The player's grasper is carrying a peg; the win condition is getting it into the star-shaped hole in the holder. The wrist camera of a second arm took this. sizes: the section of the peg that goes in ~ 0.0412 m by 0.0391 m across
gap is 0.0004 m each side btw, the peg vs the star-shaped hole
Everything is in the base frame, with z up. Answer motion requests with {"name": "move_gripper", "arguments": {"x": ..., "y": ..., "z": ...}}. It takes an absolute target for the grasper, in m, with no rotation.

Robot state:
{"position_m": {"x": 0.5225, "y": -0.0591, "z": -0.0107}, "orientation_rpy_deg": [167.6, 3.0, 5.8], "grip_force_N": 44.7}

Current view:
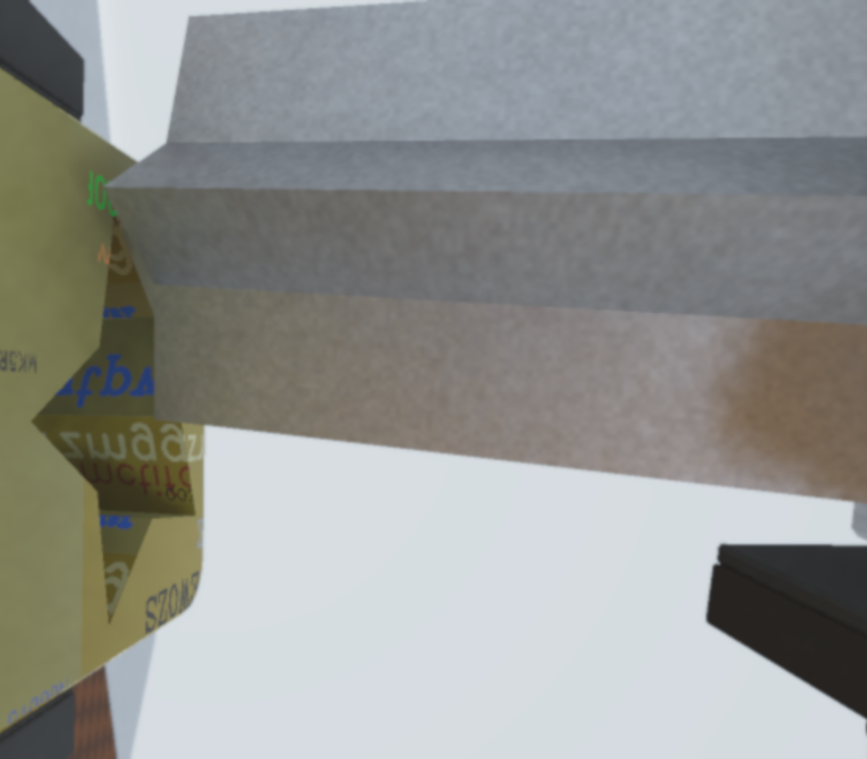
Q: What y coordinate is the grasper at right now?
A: -0.0591 m
